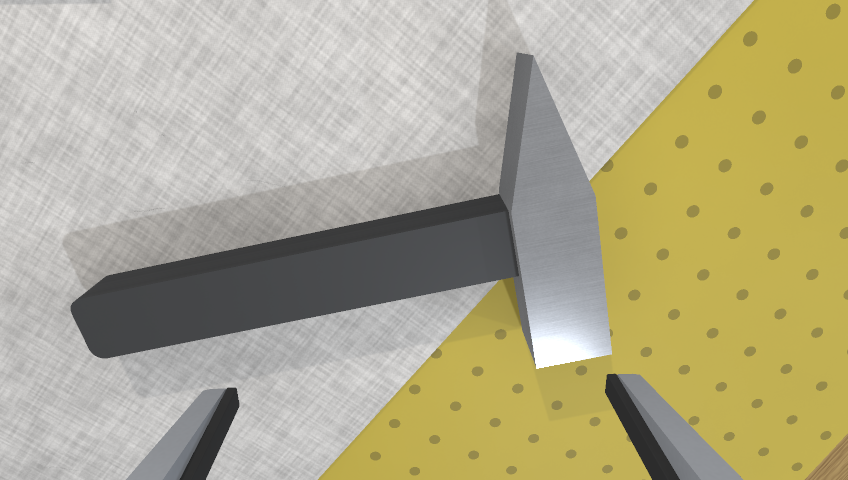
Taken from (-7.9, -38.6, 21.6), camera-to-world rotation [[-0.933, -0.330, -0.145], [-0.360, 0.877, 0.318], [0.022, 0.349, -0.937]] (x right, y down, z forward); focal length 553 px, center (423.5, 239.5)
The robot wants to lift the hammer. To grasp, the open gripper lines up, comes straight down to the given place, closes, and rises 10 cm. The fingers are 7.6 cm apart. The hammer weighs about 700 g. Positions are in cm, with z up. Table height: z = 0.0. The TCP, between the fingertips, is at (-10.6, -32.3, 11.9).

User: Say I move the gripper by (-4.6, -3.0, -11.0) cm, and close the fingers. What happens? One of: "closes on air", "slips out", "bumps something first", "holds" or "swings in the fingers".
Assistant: holds

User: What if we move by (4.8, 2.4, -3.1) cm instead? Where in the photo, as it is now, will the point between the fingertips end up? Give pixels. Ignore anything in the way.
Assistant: (217, 335)

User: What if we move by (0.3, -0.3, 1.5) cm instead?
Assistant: (415, 420)
